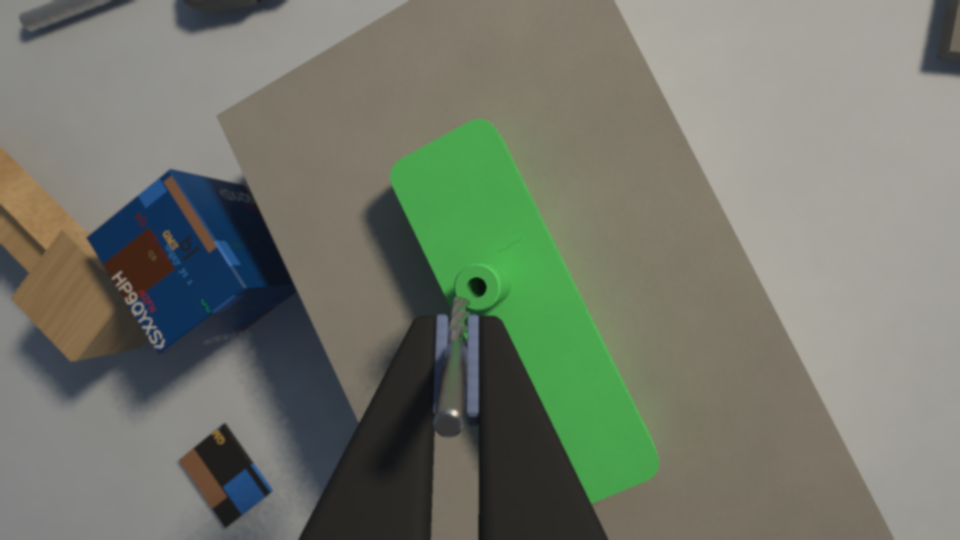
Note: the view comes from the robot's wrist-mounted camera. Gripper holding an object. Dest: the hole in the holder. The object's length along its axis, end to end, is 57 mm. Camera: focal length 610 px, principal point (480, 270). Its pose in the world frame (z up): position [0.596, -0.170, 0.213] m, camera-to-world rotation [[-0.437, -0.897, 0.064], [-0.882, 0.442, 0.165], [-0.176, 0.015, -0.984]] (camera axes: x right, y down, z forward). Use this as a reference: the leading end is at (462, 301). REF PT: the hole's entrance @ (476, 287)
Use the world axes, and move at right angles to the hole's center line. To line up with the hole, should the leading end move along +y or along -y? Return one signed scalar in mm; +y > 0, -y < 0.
-2.1
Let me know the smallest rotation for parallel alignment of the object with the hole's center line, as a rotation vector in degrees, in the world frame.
[-4, 14, 0]
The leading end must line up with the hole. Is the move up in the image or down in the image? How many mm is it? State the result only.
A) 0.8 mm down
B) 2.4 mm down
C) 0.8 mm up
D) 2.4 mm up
D
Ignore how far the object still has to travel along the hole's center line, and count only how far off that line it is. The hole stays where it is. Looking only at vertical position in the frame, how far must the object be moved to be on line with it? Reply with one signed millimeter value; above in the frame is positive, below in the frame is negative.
+2.4 mm
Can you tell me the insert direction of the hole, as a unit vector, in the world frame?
[0.00, 0.00, -1.00]
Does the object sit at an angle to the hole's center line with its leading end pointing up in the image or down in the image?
up
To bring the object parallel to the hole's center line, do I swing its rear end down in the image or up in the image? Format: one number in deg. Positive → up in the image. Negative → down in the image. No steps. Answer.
11
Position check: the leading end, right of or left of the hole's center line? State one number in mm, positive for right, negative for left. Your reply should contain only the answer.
-1.1
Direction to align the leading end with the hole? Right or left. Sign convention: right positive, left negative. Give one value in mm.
1.1
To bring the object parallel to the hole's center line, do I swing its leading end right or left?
right
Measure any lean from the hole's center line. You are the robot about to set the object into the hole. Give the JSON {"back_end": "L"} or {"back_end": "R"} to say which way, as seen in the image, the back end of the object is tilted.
{"back_end": "R"}
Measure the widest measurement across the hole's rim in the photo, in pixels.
21
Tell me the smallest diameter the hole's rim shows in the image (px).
20
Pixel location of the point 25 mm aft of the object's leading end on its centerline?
(457, 339)
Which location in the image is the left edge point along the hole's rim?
(466, 287)
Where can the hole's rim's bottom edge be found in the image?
(476, 297)
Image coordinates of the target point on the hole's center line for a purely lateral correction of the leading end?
(467, 289)
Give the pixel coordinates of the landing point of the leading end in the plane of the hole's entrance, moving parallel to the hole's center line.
(471, 298)
